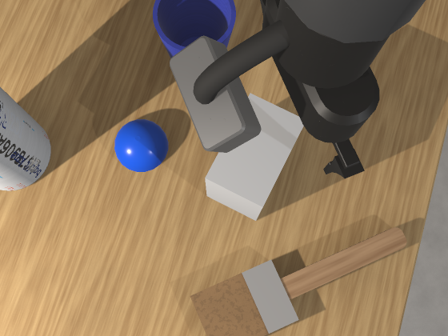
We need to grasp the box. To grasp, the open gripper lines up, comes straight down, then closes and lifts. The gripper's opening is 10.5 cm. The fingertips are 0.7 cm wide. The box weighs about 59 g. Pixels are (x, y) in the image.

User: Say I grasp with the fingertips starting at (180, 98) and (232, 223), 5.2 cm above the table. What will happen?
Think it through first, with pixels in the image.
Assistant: Way in: clear.
The fingers overlap it by 1.9 cm from their tips.
They only catch its edge, so the first finger pushes it aside.
Answer: A finger catches its edge, and pushes it aside.
